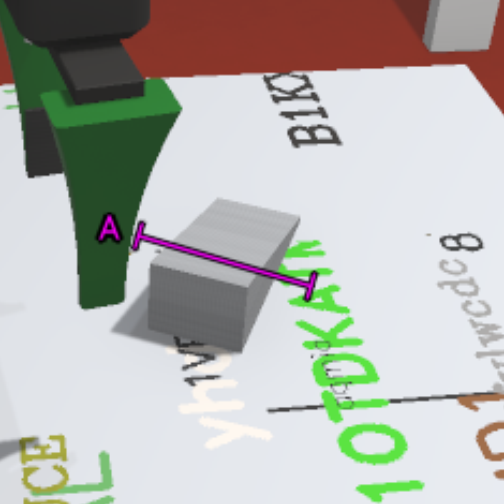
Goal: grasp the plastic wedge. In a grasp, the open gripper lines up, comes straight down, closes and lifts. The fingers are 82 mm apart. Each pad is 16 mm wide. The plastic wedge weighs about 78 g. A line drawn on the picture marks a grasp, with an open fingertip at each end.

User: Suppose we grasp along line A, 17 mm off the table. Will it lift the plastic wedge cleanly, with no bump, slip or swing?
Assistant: Yes
